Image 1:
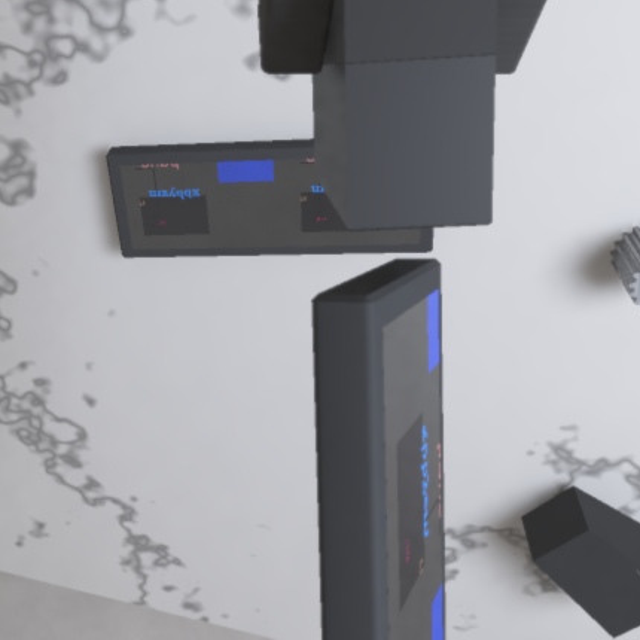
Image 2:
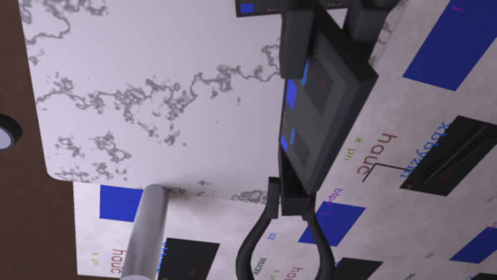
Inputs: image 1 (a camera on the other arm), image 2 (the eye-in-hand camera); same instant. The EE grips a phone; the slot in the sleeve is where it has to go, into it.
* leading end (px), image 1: (384, 273)
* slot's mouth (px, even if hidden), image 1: (385, 196)
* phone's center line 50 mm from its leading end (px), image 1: (390, 578)
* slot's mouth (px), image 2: (293, 163)
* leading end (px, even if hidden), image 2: (297, 164)
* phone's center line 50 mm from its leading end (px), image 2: (307, 129)
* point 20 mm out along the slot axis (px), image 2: (296, 149)
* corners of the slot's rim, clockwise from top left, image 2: (285, 137), (297, 137), (303, 192), (289, 192)
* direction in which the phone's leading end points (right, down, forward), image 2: [0.04, 0.45, 0.89]
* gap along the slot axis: 11.0 mm
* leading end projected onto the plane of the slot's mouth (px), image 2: (296, 171)
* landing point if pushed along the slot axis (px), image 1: (384, 204)

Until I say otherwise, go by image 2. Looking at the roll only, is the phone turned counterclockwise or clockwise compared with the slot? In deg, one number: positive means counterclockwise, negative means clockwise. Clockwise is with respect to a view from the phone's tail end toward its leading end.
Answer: 24

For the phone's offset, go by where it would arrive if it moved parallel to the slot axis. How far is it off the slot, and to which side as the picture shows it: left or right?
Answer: 2.9 mm to the right

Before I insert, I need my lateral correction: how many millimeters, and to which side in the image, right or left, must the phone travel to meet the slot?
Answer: 2.9 mm, left

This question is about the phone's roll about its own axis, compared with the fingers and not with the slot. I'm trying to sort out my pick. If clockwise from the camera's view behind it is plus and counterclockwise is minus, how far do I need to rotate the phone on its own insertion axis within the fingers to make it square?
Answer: 24°

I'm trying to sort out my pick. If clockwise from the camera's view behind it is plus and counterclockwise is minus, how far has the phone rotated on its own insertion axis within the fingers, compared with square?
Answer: -24°

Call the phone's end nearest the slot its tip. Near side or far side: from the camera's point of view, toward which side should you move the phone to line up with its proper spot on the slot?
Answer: Far side

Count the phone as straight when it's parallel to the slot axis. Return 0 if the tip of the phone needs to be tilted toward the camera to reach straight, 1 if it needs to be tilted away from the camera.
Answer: 0

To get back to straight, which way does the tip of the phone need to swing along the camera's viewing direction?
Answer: Toward the camera

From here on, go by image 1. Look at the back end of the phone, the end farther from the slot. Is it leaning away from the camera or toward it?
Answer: Toward it

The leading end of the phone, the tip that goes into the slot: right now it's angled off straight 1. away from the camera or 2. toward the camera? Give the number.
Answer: 1
